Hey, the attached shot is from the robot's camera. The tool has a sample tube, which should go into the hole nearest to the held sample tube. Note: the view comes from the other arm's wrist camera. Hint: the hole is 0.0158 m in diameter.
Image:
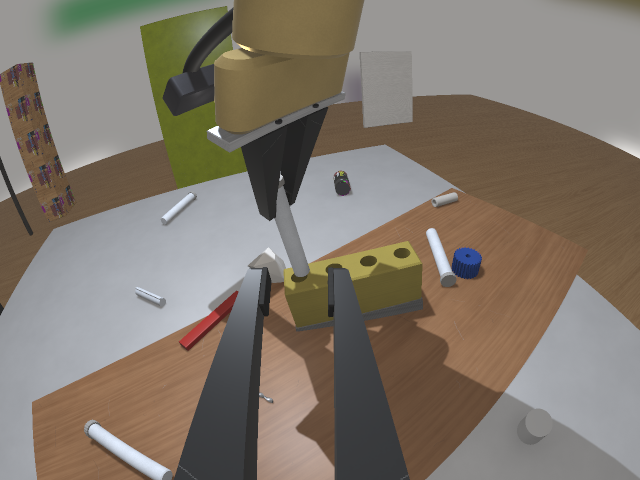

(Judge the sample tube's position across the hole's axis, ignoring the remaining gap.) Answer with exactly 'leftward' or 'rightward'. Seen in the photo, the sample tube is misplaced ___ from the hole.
rightward
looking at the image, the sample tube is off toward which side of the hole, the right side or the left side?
the right side
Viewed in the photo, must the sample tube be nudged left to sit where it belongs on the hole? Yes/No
Yes
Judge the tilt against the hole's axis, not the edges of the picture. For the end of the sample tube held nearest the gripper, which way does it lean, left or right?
left
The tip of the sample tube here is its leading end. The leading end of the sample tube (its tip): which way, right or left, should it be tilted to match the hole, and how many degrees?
Left, 2°
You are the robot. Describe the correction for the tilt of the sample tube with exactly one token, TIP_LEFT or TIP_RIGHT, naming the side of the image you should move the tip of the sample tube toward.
TIP_LEFT
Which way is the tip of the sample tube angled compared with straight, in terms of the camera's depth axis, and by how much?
Away from the camera, 2°
